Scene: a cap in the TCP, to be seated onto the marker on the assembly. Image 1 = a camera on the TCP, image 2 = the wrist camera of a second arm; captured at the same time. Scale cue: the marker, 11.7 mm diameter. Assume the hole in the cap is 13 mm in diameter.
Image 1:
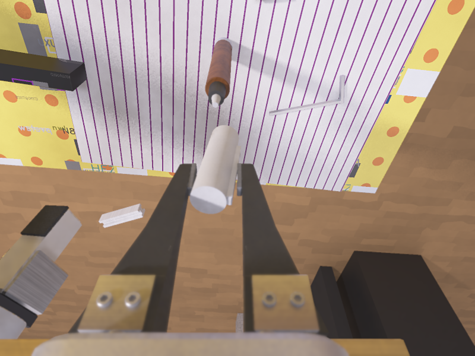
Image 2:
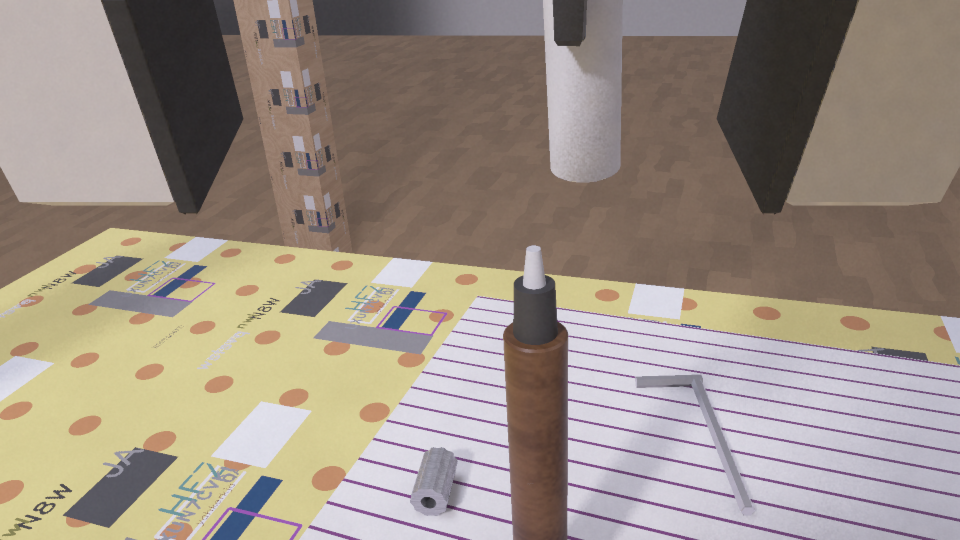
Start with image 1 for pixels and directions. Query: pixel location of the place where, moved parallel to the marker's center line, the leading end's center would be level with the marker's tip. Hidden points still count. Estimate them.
(226, 122)
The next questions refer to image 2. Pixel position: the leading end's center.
(585, 167)
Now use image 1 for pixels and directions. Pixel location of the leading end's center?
(225, 137)
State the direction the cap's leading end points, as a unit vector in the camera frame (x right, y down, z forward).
[0.10, -0.61, 0.79]
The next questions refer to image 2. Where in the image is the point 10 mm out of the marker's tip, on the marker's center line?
(532, 211)
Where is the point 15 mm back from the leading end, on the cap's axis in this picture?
(584, 107)
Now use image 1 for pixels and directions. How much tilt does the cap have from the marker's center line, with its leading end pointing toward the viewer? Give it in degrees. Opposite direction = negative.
0
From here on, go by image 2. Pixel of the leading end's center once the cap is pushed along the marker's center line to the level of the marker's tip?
(584, 239)
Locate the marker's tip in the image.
(533, 248)
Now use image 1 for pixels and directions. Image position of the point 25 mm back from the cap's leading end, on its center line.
(218, 161)
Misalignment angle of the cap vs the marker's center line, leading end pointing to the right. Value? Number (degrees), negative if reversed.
6
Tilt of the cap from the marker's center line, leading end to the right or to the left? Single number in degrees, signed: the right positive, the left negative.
6
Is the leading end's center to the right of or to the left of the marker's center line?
Right
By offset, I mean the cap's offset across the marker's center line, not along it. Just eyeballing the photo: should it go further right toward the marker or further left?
It should go further left.
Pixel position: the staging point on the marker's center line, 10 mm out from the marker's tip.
(214, 112)
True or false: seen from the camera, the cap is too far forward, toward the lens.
False
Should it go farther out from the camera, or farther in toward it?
Farther in toward the camera, 10.9 mm.
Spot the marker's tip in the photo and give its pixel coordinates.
(215, 105)
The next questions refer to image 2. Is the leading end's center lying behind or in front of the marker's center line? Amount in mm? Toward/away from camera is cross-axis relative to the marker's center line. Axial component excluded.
Behind, 5.0 mm
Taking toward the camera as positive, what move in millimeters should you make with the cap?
5.0 mm
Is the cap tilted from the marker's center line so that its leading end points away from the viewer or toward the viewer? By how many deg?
Away, 6°
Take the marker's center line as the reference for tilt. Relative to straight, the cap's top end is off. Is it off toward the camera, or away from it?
toward
